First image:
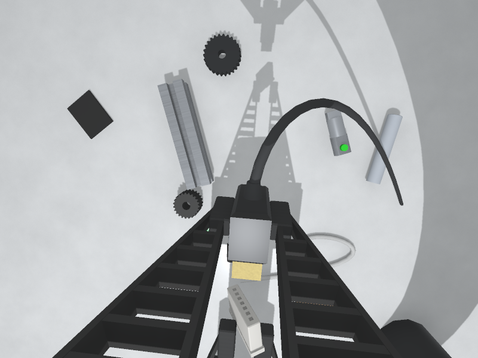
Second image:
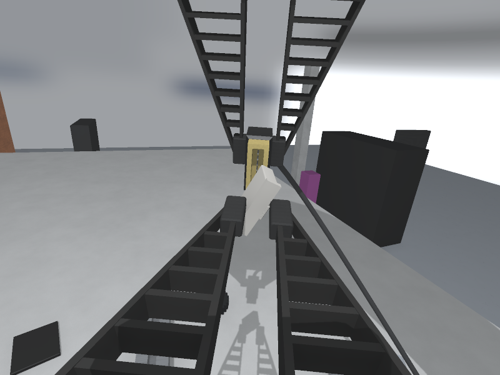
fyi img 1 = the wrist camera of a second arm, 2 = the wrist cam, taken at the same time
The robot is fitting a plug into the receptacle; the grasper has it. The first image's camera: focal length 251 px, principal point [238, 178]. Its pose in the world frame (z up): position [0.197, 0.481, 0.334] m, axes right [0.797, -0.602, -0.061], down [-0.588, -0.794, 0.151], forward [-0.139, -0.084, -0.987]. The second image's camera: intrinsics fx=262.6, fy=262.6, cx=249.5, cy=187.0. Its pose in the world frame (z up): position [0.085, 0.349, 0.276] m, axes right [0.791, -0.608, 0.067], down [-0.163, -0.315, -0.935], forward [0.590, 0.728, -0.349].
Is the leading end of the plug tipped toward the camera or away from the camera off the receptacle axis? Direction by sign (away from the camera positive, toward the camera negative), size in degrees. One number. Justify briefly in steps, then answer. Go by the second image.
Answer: Leading end at [252, 189]
10 mm back along its center line: [255, 202]
If it were straight, that would be at [251, 201]
The difference has a component of 0.5 px away from the camera
At about 2.17 px/mm, that's 0.5 / 2.17 = 0.2 mm
Its back end leans asin(0.2 / 10) = 1° that way, so its leading end points toward the camera
Answer: -1
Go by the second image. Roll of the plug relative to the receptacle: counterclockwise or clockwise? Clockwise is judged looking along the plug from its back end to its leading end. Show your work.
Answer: Across its leading end, its midline runs from [247, 187] to [258, 192]
Matched to the receptacle, that would run from [246, 189] to [259, 189]
So it's rolled about 27° clockwise
Answer: clockwise
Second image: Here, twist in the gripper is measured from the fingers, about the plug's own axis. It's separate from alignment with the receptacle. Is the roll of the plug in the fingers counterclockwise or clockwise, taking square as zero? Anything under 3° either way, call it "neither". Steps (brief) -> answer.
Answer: Across its leading end, its midline runs from [247, 187] to [258, 192]
Square in the fingers, that would run from [246, 189] to [259, 189]
So it's rolled about 27° clockwise
Answer: clockwise
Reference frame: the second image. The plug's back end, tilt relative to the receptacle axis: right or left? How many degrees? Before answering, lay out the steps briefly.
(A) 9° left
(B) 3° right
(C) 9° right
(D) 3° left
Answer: Leading end at [252, 189]
10 mm back along its center line: [255, 202]
If it were straight, that would be at [251, 201]
The difference has a component of 4.0 px right
At about 2.55 px/mm, that's 4.0 / 2.55 = 1.6 mm
Its back end leans asin(1.6 / 10) = 9° that way, so its leading end points left
Answer: C
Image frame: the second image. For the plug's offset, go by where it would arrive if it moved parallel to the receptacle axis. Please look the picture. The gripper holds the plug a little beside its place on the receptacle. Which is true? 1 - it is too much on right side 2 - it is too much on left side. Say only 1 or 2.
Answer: 2
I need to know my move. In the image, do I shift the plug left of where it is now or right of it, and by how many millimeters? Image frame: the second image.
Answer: Right of it, 0.9 mm
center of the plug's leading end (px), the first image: [242, 303]
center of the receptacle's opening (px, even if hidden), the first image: [247, 255]
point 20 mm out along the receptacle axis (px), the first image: [244, 295]
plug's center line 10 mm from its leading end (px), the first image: [244, 321]
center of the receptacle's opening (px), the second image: [256, 171]
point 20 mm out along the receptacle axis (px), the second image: [254, 191]
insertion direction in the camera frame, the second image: [0.07, -0.48, 0.88]
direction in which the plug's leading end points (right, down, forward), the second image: [-0.09, -0.51, 0.86]
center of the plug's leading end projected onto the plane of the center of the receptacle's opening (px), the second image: [255, 168]
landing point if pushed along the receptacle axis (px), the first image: [245, 258]
